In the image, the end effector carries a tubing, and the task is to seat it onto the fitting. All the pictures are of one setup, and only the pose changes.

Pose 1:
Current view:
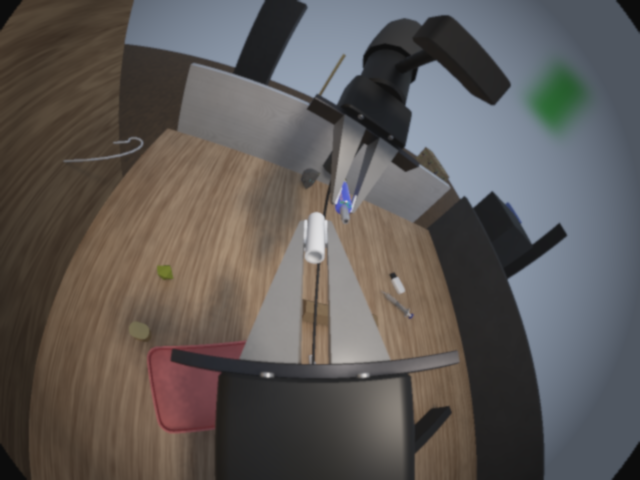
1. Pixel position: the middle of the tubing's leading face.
(316, 219)
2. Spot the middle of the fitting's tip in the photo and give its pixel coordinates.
(345, 221)
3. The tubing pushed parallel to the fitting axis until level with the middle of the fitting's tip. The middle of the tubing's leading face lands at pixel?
(316, 195)
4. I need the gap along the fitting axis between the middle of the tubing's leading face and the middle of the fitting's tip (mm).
26.9

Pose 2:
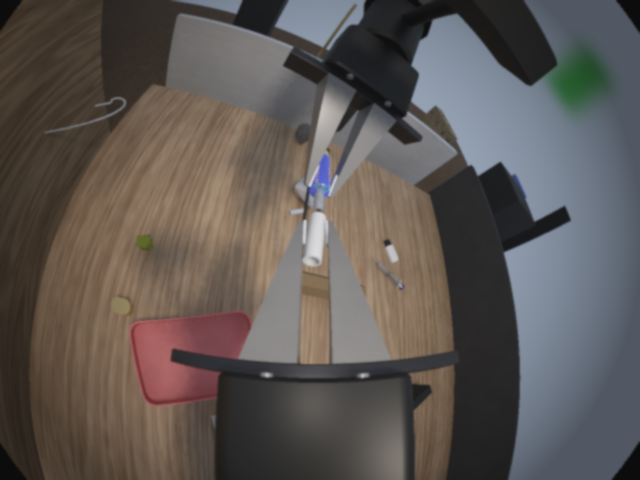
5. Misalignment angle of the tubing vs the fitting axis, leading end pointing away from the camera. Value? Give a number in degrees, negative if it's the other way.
+4
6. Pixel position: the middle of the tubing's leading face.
(317, 217)
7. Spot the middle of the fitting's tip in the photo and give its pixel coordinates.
(318, 211)
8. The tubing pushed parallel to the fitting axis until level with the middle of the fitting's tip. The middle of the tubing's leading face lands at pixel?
(318, 211)
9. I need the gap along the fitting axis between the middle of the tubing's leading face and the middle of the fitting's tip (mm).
5.1

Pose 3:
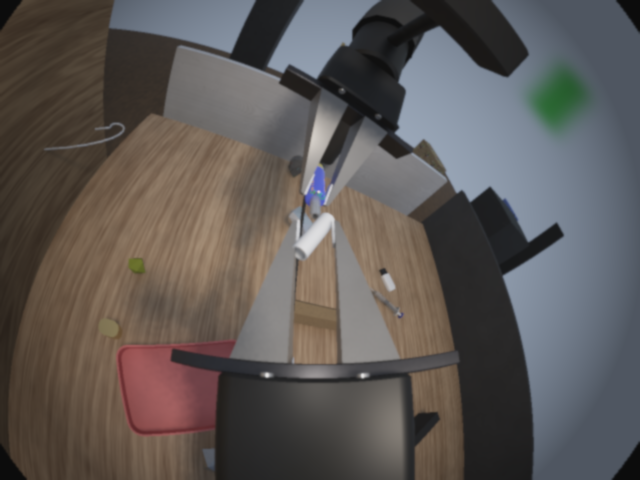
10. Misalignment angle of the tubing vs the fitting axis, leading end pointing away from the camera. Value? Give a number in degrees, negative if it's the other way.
+1
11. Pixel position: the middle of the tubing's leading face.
(327, 219)
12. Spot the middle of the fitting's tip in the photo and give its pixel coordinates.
(315, 216)
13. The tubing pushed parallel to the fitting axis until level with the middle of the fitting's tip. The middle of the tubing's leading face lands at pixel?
(327, 216)
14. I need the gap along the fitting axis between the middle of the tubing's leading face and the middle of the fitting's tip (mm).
2.3

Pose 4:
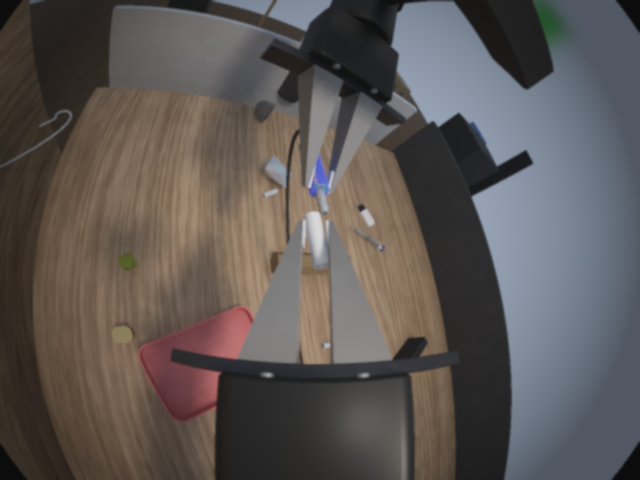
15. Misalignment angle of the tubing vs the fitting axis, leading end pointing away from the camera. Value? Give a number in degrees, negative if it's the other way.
-3
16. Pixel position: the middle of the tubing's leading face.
(311, 215)
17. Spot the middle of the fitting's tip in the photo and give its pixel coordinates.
(324, 213)
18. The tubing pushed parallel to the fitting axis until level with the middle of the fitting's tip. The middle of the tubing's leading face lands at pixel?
(311, 212)
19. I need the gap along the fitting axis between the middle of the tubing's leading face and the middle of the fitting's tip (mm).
2.6

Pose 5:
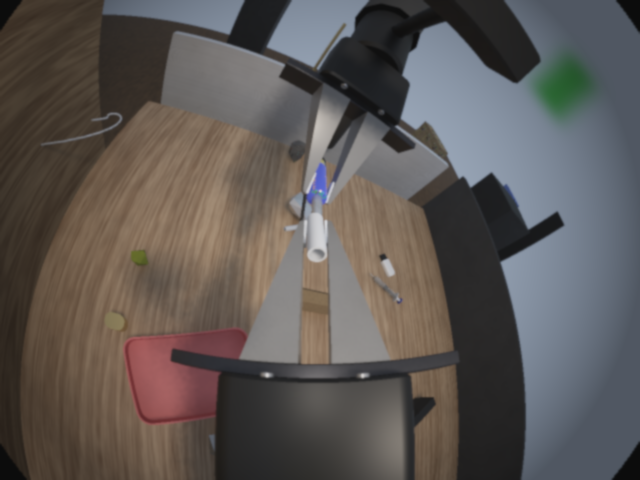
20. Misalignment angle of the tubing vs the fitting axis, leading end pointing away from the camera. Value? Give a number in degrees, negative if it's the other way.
+11
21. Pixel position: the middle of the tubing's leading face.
(314, 219)
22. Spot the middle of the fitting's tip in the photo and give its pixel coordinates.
(316, 216)
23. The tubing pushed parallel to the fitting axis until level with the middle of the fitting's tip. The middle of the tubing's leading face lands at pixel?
(314, 216)
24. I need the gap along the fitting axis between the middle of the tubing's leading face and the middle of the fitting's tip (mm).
2.9

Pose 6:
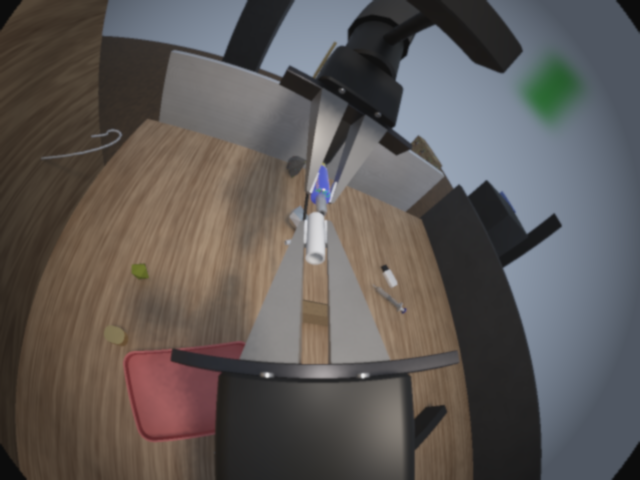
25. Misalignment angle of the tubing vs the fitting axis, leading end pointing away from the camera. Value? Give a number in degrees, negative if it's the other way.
0
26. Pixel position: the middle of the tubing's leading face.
(315, 218)
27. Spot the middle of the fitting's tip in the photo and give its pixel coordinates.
(321, 213)
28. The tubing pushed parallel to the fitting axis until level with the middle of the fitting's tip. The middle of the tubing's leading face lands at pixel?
(315, 213)
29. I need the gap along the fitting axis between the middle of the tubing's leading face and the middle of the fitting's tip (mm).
4.8

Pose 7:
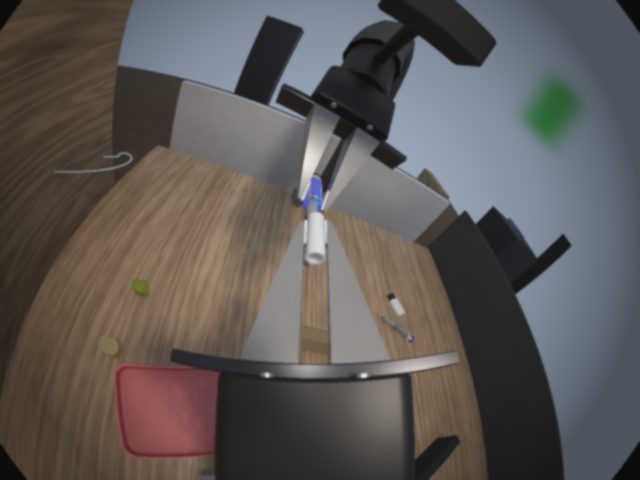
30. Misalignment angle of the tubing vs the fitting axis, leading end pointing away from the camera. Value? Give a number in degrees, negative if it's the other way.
-9
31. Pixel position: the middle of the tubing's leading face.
(315, 218)
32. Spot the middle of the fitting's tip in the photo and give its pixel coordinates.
(311, 217)
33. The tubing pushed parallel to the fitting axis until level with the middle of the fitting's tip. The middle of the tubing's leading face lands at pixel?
(315, 216)
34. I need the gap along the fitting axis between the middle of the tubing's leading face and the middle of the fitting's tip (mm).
3.0

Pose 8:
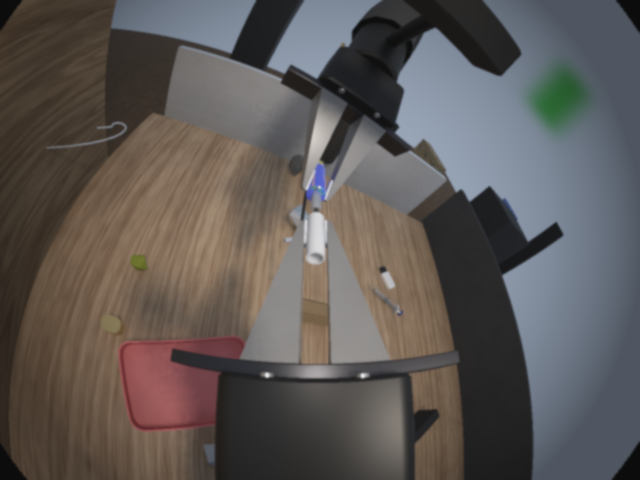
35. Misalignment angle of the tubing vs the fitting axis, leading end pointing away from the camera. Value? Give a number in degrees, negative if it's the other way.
0
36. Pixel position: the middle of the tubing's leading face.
(315, 218)
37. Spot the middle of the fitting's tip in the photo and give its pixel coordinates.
(315, 210)
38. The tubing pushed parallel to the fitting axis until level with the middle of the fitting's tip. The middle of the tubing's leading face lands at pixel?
(315, 210)
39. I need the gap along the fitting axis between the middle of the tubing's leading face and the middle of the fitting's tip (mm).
8.0
